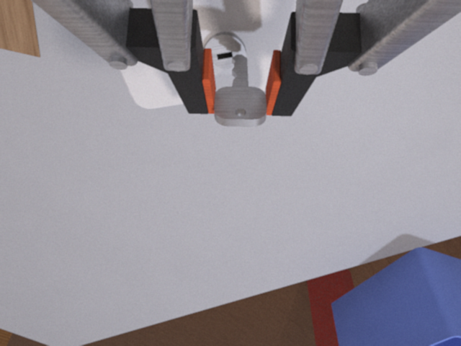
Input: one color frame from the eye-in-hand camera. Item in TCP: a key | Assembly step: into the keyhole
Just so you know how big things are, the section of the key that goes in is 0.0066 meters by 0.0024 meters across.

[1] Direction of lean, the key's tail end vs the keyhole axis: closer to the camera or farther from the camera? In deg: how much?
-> 5° farther

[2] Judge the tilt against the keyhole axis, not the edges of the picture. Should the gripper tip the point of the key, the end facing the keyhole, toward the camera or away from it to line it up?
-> Away from it

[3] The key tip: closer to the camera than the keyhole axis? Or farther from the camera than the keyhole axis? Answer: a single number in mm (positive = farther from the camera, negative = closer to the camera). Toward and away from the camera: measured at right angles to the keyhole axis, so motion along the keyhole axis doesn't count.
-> -2

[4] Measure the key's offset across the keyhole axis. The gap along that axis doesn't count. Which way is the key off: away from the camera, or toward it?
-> toward

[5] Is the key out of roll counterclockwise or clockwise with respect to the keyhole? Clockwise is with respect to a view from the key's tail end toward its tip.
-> Clockwise

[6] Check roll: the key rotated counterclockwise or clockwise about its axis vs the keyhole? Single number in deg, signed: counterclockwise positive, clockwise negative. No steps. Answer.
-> -12
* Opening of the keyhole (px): (224, 55)
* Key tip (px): (239, 56)
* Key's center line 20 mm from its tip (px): (239, 85)
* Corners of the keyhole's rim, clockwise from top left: (216, 54), (231, 51), (233, 57), (217, 59)
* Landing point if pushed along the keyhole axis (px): (239, 52)
